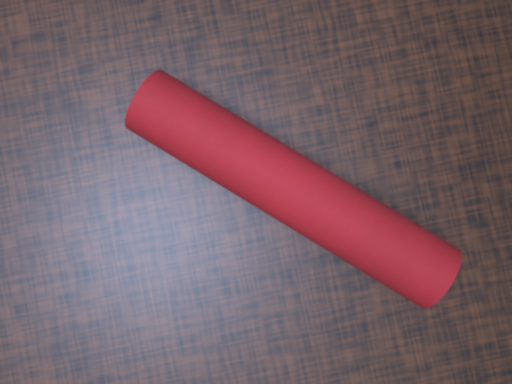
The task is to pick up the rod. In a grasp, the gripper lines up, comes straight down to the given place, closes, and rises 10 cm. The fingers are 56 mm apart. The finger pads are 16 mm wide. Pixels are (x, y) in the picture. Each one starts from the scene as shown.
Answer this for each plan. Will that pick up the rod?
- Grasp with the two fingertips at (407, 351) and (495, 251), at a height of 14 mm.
No
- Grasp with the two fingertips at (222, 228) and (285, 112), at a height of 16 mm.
Yes
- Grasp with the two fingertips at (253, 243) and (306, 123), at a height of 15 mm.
Yes
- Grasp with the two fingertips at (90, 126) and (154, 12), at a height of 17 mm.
No
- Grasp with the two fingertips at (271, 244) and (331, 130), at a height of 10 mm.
Yes
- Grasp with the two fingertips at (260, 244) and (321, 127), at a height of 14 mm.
Yes
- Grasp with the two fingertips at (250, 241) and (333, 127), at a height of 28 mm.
No
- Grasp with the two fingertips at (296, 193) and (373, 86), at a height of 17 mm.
No
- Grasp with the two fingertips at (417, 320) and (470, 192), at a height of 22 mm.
No
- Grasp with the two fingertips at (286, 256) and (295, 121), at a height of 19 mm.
No
